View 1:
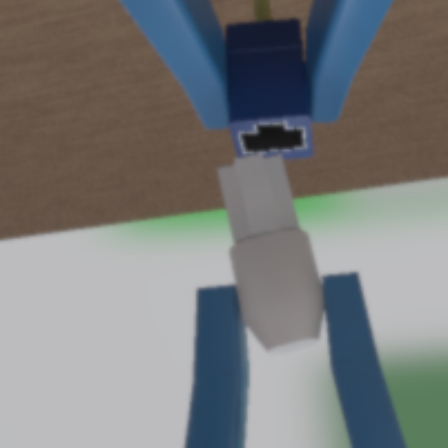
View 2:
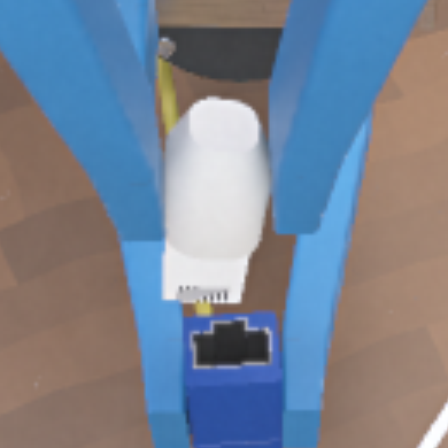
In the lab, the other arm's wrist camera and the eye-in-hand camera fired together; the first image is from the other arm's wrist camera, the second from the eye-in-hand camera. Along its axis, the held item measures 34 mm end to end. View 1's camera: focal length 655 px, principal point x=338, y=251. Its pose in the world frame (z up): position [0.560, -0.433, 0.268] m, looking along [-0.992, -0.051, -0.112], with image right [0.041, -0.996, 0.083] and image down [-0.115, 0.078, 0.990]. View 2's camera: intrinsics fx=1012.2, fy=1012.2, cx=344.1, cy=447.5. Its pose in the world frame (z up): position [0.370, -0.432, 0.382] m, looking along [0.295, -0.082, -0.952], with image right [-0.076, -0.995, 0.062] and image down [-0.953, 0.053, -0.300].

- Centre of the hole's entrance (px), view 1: x=273, y=140
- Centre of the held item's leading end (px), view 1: x=250, y=168
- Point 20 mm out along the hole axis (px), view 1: x=279, y=232
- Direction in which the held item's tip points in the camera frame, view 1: [-0.25, -0.93, 0.27]
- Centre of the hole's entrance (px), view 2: x=231, y=348
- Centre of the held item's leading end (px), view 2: x=201, y=285
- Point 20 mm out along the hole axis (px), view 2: x=225, y=258
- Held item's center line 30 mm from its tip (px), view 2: x=221, y=146
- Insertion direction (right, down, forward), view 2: [-0.05, 0.56, 0.82]
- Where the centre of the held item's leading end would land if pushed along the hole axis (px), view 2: x=205, y=324
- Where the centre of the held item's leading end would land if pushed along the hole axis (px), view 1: x=248, y=126

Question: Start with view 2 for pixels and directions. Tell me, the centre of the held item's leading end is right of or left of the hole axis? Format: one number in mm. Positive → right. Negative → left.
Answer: -3.9

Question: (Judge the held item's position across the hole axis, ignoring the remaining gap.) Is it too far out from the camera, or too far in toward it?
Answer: Too far out from the camera, 5.6 mm.

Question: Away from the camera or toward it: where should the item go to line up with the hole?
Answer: Toward it

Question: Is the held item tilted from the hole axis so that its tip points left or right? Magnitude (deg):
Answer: Left, 8.6°

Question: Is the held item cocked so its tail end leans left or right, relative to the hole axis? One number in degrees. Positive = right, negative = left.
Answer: 8.6

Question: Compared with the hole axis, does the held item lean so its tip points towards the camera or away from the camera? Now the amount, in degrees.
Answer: Away, 7.1°

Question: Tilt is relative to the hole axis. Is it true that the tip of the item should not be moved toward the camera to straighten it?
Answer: No

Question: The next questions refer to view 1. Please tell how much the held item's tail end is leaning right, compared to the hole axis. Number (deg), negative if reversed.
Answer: 9.2

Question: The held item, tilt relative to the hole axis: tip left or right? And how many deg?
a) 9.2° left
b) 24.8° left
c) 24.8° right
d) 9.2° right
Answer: a
